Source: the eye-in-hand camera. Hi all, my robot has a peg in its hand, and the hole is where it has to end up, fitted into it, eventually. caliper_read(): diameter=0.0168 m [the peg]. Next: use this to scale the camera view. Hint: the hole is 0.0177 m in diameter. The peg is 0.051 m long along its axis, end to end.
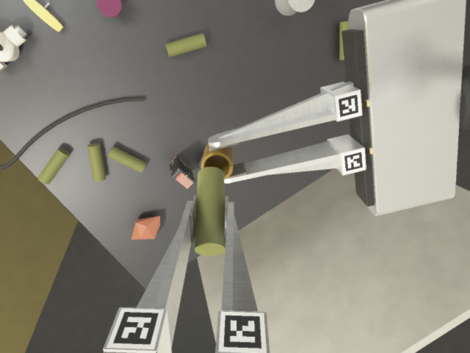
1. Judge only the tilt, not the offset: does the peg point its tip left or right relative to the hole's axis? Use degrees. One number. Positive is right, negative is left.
-7

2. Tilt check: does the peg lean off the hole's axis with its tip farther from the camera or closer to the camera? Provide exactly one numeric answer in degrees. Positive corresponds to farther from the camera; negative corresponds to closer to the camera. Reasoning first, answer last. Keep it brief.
Tip at [210, 174]
50 mm back along its center line: [210, 248]
If it were straight, that would be at [203, 218]
The difference has a component of 34.3 px farther from the camera
At about 1.56 px/mm, that's 34.3 / 1.56 = 22.0 mm
Its rear end leans asin(22.0 / 50) = 26° that way, so its tip points closer to the camera
Answer: -26

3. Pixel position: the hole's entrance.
[216, 167]

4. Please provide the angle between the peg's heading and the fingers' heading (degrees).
26

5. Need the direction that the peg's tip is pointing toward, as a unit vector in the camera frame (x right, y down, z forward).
[-0.02, -0.80, 0.60]

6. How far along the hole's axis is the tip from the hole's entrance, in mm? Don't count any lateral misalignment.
14.0 mm

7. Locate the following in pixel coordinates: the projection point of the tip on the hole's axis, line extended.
[215, 176]

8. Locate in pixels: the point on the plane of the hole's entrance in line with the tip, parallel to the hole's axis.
[212, 165]
